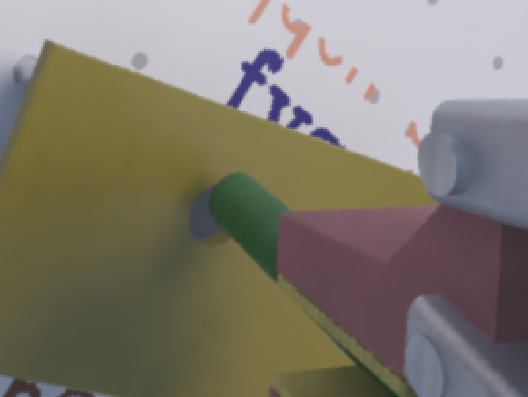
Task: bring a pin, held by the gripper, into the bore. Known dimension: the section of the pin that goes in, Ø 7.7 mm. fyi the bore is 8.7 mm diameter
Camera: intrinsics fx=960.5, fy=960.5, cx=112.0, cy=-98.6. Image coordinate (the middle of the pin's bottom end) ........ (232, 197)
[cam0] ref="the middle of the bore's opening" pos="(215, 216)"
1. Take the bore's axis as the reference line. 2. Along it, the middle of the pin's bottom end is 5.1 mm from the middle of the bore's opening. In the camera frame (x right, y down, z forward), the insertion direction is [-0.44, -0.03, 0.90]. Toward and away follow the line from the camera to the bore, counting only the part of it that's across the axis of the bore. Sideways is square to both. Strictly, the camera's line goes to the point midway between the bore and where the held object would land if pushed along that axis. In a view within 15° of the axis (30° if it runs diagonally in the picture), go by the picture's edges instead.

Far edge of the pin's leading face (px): (248, 207)
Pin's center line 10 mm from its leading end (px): (267, 230)
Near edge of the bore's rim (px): (193, 203)
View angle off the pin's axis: 36°
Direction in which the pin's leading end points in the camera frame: [-0.33, -0.12, 0.94]
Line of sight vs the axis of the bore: 37°
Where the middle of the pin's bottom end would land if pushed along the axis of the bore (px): (211, 186)
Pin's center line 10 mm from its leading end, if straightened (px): (275, 222)

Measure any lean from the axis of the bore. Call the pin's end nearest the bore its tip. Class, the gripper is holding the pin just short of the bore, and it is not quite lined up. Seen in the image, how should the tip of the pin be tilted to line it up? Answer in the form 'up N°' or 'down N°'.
down 8°

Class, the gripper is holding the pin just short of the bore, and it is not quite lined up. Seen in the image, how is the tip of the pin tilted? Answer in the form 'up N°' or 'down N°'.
up 8°

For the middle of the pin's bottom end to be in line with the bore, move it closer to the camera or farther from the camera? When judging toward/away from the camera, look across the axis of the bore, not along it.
Farther

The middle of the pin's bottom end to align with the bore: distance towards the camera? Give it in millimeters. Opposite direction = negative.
-2.9

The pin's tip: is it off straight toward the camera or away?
Away, by 3°.

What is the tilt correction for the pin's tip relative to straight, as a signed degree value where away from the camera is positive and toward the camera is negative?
-3°
